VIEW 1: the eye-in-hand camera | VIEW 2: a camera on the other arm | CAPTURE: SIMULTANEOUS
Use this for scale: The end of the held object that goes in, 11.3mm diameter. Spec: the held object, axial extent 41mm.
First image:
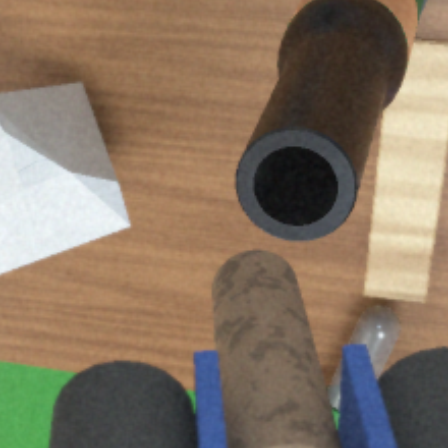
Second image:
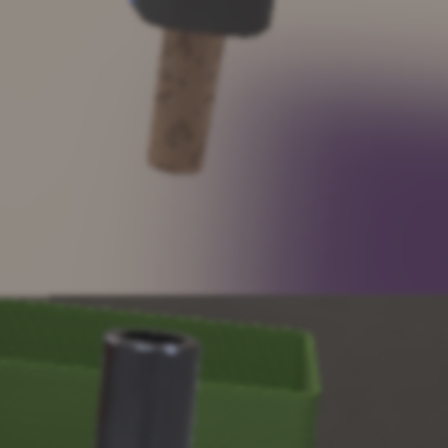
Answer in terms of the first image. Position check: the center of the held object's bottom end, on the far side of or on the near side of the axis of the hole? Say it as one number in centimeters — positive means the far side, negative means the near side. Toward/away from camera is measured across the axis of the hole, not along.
-0.09
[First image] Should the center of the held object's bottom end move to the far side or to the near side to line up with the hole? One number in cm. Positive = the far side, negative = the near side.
0.09
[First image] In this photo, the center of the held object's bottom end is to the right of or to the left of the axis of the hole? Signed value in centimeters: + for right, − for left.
-0.03
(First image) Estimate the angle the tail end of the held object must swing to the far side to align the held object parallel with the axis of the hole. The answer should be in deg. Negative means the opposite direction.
6
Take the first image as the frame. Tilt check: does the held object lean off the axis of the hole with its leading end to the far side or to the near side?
far side
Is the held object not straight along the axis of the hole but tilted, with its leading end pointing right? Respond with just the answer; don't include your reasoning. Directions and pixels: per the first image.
no
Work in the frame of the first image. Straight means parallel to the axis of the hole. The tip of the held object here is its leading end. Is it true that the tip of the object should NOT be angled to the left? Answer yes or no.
yes
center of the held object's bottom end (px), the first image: (254, 288)
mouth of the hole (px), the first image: (295, 187)
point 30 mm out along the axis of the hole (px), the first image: (257, 289)
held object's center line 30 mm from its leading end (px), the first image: (277, 430)
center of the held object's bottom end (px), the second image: (174, 164)
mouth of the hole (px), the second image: (152, 337)
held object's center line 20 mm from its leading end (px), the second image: (190, 60)
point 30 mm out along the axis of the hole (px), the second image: (168, 172)
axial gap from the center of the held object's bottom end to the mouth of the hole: 3.15 cm
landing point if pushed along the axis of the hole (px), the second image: (158, 338)
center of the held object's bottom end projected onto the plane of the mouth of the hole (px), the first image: (295, 180)
